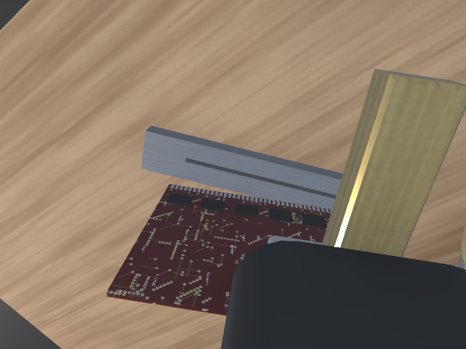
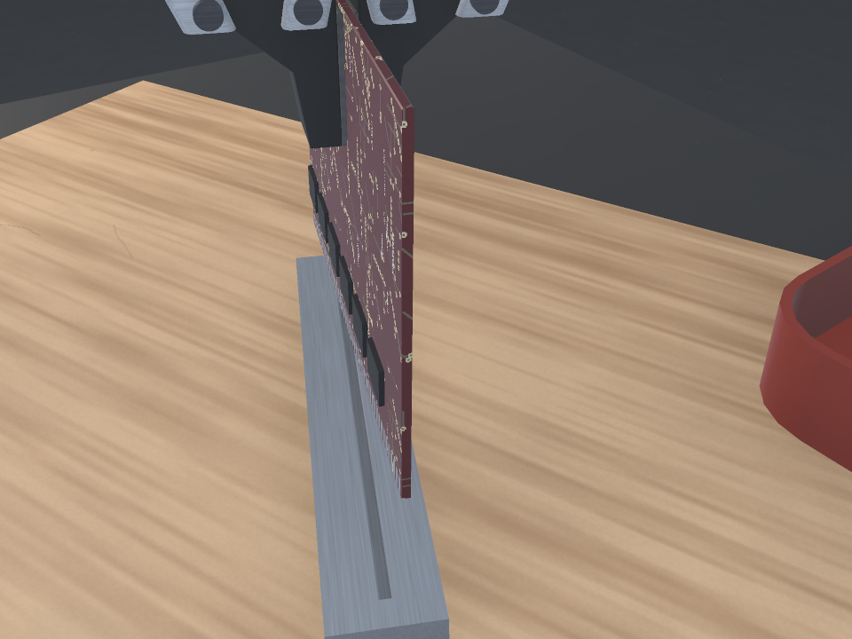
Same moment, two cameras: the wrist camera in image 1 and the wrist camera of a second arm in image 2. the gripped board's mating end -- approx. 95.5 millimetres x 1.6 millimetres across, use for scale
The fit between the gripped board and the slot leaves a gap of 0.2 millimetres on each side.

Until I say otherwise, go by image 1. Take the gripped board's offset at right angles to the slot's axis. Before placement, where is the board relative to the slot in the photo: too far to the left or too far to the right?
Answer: It's too far to the left.

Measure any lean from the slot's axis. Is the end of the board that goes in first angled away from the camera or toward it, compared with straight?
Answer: away

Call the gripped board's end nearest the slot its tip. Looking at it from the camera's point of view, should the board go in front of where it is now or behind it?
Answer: behind

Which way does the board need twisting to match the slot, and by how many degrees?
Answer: Clockwise, 6°

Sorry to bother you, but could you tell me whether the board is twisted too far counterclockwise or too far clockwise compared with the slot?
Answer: Counterclockwise

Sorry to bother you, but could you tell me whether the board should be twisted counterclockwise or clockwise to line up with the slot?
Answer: Clockwise
